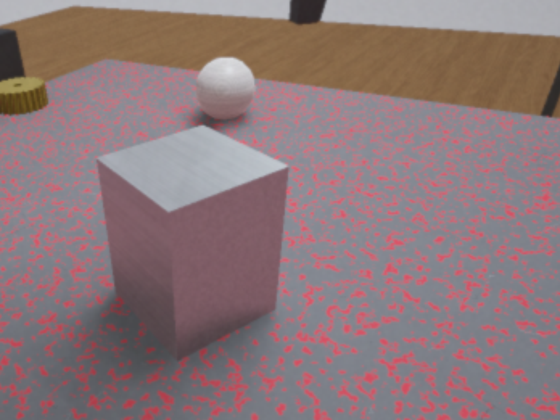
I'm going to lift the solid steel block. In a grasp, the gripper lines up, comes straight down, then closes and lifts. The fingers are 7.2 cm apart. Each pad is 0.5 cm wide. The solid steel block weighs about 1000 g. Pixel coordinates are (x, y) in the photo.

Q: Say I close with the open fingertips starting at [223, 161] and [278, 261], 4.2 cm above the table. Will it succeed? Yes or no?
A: No
